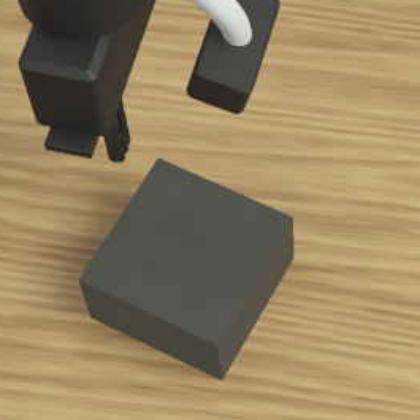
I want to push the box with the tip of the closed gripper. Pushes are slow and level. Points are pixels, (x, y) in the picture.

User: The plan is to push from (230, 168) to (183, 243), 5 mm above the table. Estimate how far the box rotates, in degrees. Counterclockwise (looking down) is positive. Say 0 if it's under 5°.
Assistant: 14
